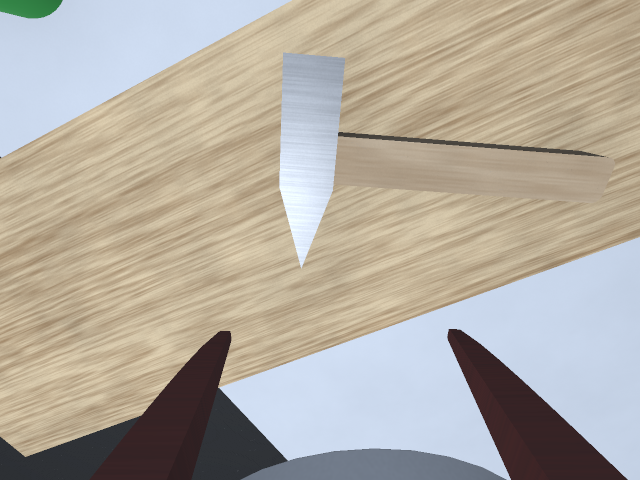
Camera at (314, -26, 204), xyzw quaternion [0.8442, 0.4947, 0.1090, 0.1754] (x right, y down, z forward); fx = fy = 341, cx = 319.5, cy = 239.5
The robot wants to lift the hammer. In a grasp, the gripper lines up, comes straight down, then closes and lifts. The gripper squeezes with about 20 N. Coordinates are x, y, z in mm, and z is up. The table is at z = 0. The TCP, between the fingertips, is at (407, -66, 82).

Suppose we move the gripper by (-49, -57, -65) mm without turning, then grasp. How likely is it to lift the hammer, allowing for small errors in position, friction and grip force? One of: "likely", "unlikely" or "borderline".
unlikely

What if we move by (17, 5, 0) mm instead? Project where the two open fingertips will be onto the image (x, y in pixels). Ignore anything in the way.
(261, 357) and (470, 355)

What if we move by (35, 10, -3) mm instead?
(290, 372) and (489, 370)

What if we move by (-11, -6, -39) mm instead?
(226, 277) and (405, 276)

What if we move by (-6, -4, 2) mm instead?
(213, 332) and (435, 330)

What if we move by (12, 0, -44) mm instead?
(260, 298) and (428, 297)

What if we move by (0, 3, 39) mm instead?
(211, 408) and (496, 405)

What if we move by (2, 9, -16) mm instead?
(256, 308) and (455, 307)

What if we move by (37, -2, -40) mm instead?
(280, 335) and (442, 334)
